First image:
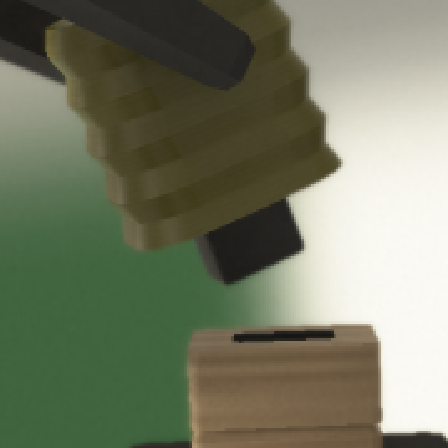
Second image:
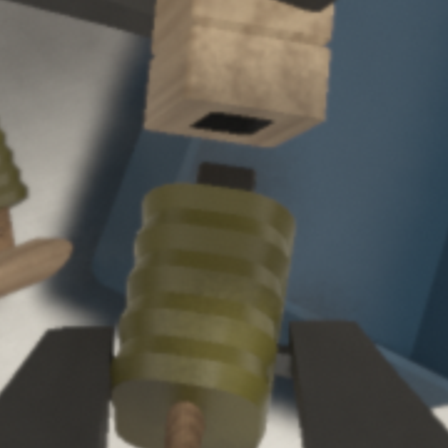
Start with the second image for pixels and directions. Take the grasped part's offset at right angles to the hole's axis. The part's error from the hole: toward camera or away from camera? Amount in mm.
Toward camera, 2.4 mm.
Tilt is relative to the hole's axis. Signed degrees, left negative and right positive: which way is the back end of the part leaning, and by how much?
-4°
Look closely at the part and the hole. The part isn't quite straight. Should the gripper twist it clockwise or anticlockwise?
clockwise
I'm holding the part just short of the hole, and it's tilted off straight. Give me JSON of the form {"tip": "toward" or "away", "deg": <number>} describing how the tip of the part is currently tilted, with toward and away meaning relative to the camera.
{"tip": "away", "deg": 20}
